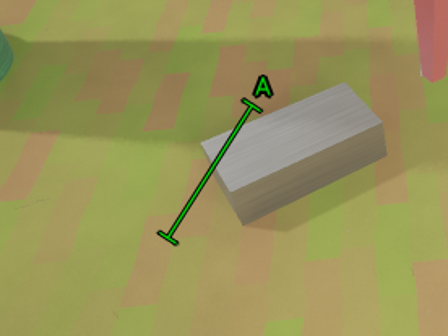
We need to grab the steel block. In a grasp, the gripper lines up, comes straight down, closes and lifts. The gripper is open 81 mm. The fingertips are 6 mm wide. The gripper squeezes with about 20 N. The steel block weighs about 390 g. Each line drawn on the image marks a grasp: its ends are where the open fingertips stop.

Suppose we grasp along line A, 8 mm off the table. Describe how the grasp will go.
It slips out as the fingers close.
